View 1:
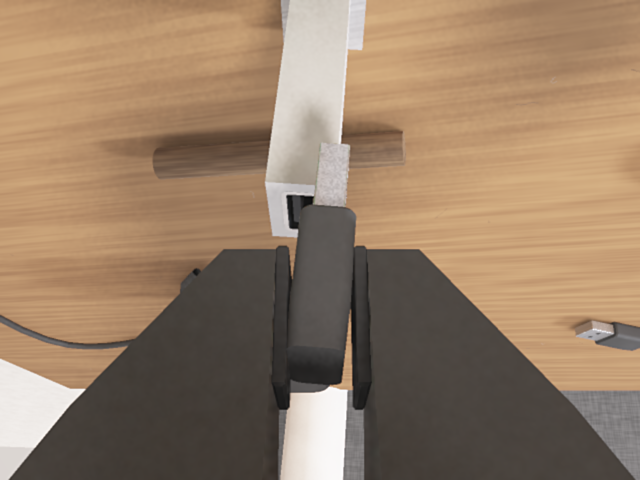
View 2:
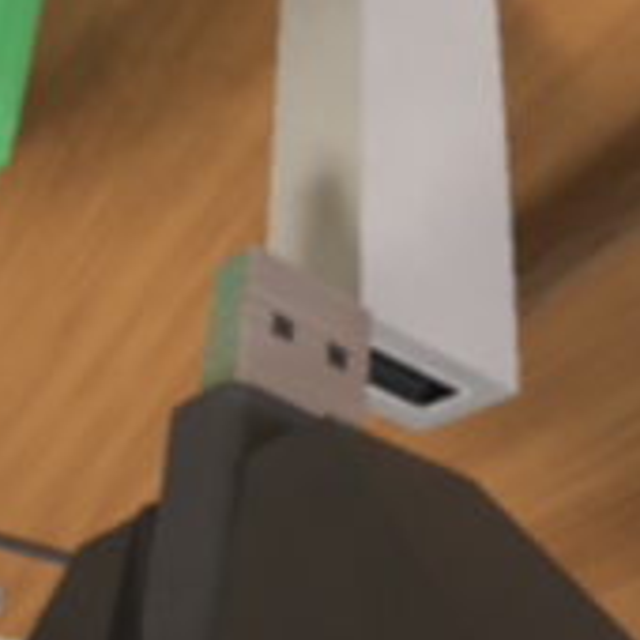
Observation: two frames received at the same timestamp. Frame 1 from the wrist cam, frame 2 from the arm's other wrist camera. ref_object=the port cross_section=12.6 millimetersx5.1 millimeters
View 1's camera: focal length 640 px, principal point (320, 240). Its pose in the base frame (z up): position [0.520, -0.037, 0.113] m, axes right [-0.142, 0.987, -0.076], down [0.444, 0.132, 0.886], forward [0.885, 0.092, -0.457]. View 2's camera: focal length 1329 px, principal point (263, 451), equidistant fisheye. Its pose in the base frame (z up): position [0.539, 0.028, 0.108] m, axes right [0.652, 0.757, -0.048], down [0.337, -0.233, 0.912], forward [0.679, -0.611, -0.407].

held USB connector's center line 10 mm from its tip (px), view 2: (284, 405)
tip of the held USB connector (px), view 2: (295, 286)
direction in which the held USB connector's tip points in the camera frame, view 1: [0.09, -0.86, 0.50]

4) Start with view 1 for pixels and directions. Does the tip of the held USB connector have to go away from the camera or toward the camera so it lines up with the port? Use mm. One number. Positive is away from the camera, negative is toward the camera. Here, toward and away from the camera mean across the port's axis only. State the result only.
16

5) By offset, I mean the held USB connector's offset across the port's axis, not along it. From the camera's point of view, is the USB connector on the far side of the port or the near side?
The near side
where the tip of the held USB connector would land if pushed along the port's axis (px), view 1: (334, 164)
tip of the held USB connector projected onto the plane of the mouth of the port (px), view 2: (295, 281)
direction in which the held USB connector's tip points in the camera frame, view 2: [0.09, -0.90, 0.43]
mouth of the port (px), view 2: (392, 376)

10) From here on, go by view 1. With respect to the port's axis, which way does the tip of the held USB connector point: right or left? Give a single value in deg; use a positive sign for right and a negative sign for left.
0.7

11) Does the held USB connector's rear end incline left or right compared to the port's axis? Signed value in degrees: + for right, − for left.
-0.7

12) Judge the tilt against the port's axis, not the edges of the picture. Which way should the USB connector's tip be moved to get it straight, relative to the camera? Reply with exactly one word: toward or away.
toward

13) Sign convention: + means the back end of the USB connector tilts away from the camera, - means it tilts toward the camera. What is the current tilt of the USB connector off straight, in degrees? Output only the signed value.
-3.0
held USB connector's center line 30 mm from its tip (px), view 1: (317, 349)
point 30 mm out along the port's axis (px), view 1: (284, 378)
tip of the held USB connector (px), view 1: (334, 166)
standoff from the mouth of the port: 0 mm
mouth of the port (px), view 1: (301, 213)
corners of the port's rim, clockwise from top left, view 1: (285, 193), (315, 195), (316, 230), (289, 228)

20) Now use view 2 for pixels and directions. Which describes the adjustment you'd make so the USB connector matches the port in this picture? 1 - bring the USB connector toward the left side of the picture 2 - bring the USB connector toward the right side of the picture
2

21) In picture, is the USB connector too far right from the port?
No
